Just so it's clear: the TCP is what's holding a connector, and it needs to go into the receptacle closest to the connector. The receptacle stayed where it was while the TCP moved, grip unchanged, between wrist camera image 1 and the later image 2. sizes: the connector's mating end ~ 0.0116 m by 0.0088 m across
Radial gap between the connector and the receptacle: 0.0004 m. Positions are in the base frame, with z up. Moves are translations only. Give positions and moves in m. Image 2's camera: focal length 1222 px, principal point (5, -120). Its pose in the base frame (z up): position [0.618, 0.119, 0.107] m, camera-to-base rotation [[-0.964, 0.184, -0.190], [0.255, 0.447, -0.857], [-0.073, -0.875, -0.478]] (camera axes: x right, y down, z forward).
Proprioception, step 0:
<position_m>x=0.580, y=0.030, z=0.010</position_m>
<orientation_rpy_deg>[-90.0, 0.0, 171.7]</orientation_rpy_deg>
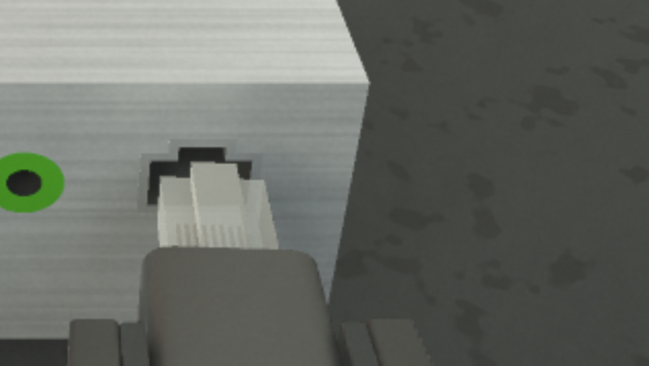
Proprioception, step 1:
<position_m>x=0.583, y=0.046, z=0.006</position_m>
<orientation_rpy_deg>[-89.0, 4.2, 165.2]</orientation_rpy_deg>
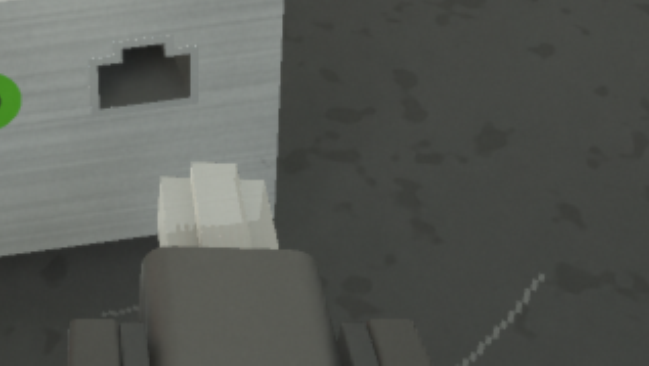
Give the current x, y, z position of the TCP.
x=0.583, y=0.046, z=0.006

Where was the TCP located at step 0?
x=0.580, y=0.030, z=0.010

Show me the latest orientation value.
[-89.0, 4.2, 165.2]
